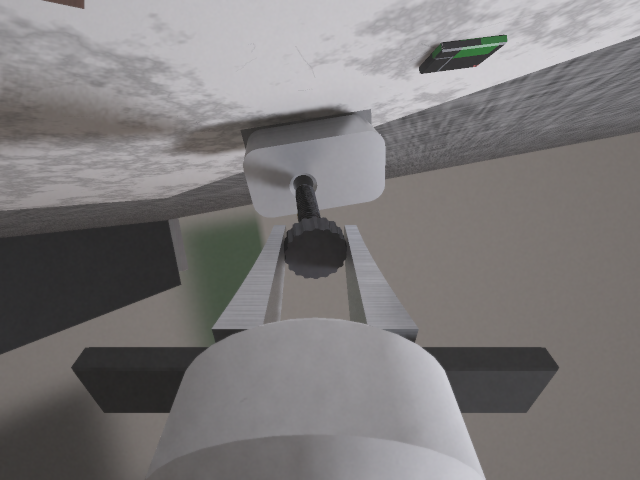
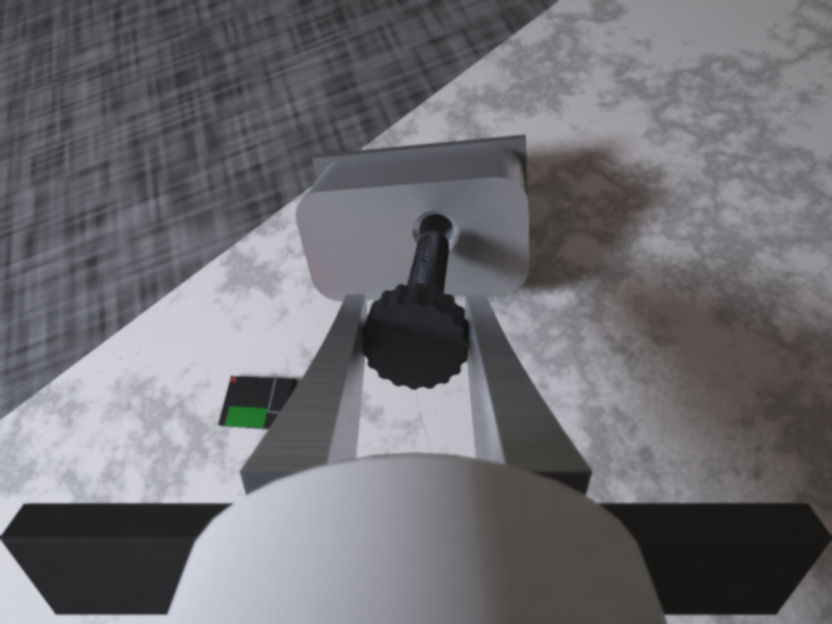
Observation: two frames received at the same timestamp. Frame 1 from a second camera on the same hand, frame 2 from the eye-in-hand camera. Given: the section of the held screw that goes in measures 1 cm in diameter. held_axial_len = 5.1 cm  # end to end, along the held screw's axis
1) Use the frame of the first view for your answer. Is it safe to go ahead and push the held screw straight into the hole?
Yes. It's lined up and straight, so slide it straight in.

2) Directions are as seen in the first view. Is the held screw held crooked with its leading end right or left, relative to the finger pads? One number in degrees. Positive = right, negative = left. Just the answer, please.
-6
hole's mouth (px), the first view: [303, 185]
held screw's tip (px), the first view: [304, 192]
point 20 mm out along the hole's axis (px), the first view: [306, 204]
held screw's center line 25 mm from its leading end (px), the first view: [309, 218]
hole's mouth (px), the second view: [435, 232]
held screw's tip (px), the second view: [433, 245]
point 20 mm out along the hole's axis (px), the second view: [430, 262]
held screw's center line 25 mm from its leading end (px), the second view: [425, 287]
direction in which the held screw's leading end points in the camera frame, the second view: [0.11, -0.54, 0.83]
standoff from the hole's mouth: 8 mm
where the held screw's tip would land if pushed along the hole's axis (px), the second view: [435, 233]
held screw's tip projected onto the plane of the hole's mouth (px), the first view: [303, 185]
